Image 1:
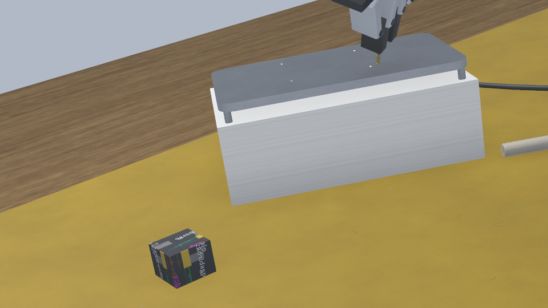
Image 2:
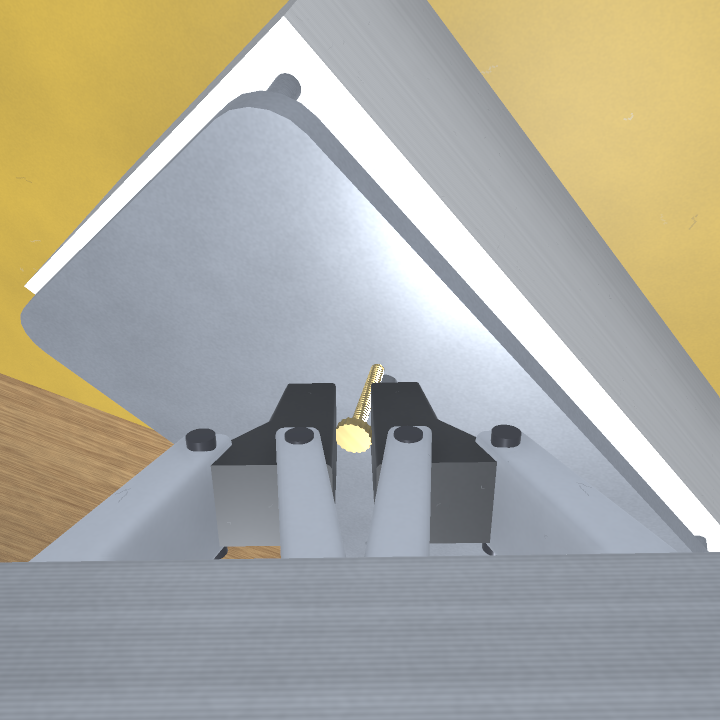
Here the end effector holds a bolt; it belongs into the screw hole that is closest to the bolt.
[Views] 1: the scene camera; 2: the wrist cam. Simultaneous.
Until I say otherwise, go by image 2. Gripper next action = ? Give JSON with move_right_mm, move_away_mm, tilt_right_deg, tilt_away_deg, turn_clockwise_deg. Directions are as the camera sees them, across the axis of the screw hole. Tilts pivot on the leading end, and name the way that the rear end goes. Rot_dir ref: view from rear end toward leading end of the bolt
{"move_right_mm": 2.7, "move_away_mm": 5.8, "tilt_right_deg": 1, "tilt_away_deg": 11, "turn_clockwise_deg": 0}
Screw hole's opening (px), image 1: (369, 66)
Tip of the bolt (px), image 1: (377, 63)
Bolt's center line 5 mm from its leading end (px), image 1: (378, 56)
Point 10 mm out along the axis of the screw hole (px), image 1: (367, 52)
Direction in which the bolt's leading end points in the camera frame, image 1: [0.01, 0.90, 0.44]
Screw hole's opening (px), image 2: (387, 381)
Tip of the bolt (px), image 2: (378, 369)
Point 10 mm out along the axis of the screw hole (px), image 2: (376, 417)
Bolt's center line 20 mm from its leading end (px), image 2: (355, 431)
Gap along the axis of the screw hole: 0.21 cm
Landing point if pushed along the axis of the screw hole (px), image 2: (380, 361)
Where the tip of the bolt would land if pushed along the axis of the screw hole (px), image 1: (378, 66)

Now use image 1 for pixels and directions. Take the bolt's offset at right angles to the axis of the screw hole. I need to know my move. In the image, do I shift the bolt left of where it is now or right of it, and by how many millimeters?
Left of it, 6.2 mm

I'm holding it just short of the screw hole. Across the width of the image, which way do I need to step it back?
To the left.
